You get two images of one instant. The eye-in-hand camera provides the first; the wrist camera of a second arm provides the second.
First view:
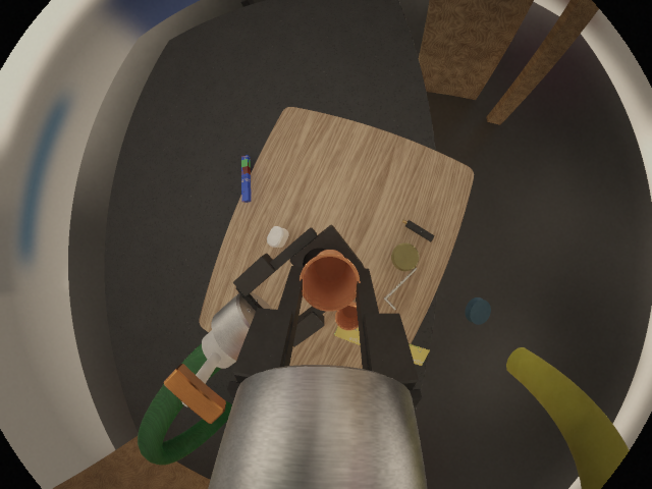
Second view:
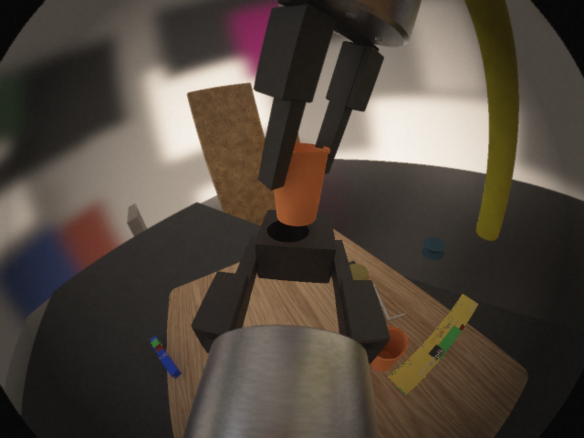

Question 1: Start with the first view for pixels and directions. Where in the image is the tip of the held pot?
[330, 265]

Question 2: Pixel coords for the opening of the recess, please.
[319, 264]

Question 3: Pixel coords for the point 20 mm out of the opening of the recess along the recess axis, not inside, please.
[318, 269]

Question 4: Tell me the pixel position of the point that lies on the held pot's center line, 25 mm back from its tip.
[329, 272]

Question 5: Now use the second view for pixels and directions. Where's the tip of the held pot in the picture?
[296, 216]

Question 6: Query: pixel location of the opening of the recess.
[288, 230]

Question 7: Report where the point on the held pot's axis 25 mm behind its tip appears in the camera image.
[297, 187]

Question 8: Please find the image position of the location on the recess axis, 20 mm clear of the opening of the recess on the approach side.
[288, 207]

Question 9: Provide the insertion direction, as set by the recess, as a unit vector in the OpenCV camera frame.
[-0.02, 0.86, 0.51]

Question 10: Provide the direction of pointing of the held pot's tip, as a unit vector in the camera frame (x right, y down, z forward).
[-0.02, 0.86, 0.51]

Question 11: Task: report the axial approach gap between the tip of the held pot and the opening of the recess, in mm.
8

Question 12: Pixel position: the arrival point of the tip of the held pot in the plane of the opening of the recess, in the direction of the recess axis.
[296, 224]

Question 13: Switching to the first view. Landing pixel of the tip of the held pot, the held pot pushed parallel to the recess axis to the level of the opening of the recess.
[330, 263]

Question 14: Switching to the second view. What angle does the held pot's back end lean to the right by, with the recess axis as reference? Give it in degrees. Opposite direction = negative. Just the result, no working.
-0.2

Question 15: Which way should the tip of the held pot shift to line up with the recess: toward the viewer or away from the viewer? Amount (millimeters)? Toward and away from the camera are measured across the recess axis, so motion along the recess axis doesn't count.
9 mm toward

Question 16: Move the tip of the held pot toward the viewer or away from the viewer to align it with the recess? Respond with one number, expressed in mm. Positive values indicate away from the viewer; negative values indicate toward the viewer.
-9

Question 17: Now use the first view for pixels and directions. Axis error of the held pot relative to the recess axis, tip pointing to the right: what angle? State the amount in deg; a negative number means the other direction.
0.0

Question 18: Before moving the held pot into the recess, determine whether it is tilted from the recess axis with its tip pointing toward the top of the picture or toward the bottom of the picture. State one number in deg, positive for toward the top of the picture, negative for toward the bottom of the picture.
-0.3

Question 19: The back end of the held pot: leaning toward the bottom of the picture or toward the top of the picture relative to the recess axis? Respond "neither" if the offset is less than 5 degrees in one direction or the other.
neither
